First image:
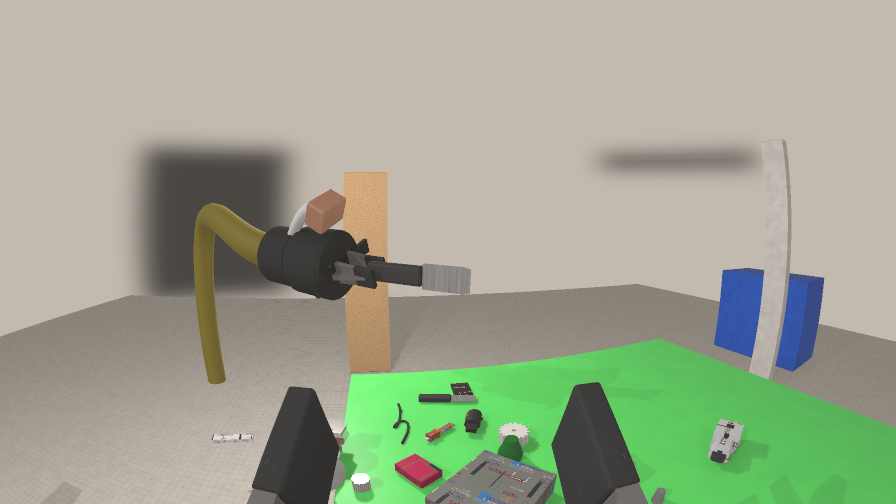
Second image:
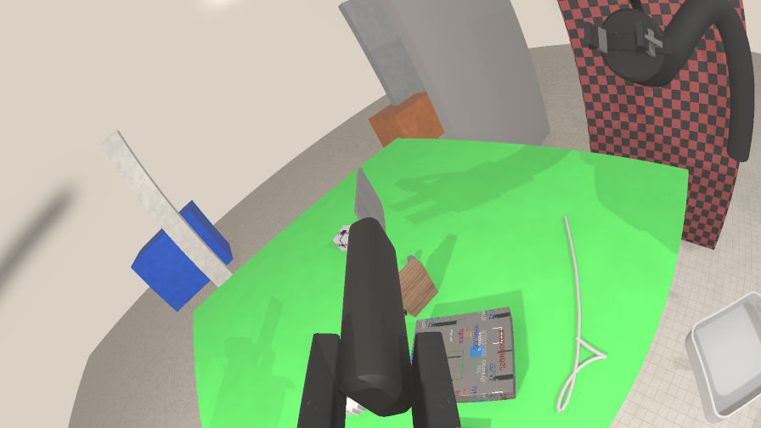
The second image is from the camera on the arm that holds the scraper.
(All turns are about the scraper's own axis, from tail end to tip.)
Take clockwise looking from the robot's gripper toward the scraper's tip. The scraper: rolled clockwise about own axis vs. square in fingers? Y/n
no
